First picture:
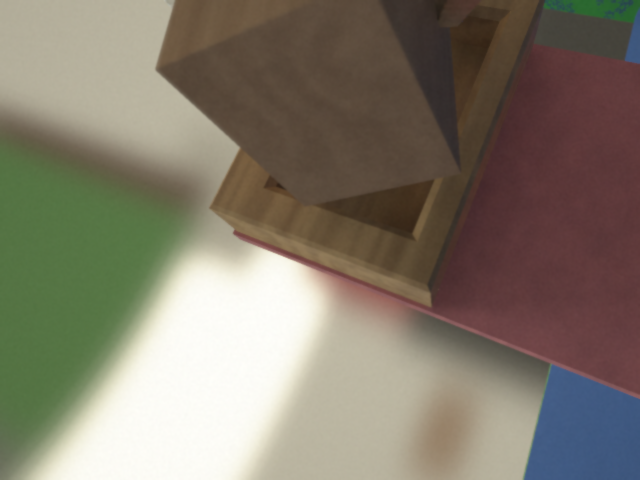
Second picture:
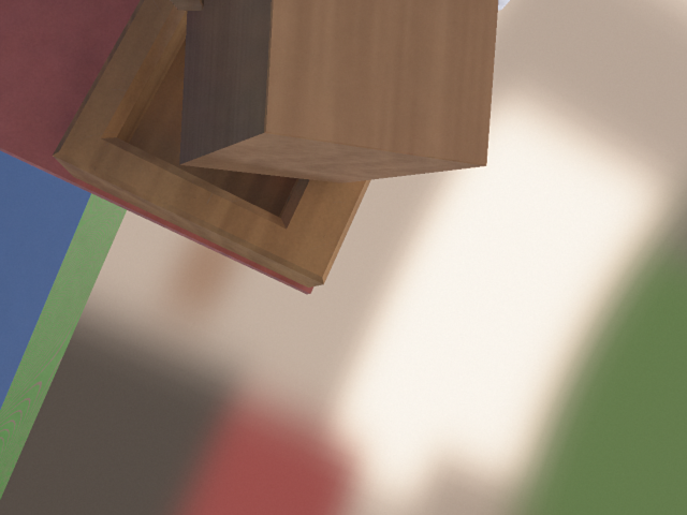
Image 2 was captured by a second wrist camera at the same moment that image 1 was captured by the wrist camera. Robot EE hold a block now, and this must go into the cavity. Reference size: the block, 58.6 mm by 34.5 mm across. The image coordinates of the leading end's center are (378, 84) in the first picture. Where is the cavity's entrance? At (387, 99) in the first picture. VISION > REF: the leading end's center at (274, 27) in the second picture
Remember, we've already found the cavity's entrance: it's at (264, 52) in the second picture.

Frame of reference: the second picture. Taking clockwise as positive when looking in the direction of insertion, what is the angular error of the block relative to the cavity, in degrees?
-24°
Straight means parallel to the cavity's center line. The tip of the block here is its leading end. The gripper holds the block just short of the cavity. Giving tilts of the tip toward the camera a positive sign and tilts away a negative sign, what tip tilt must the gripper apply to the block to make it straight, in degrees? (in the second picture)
+5°
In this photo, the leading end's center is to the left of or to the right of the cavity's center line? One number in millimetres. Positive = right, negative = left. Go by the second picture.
+0.9
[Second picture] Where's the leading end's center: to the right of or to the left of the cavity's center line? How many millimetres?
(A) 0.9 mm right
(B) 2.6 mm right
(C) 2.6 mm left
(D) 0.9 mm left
A
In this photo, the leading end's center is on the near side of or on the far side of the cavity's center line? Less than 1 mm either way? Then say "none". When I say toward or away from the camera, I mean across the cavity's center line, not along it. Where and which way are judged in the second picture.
Far side
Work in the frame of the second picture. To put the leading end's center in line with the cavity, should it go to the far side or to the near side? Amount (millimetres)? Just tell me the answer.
Near side, 1.6 mm
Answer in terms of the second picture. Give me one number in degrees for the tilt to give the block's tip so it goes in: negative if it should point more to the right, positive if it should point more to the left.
-16°
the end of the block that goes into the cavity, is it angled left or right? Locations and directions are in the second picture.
left
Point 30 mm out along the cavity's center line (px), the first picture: (371, 10)
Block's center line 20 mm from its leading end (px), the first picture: (341, 18)
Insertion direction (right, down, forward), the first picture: [0.23, 0.31, 0.92]
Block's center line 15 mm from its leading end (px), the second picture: (305, 2)
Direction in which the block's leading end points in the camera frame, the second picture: [-0.47, -0.06, 0.88]
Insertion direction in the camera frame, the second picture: [-0.23, 0.08, 0.97]
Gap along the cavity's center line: 8.5 mm
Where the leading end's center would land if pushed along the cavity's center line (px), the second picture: (269, 46)
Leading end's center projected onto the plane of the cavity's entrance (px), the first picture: (382, 104)
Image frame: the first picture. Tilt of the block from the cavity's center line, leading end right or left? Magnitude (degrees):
Right, 14 deg
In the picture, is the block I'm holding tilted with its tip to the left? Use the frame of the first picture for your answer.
No
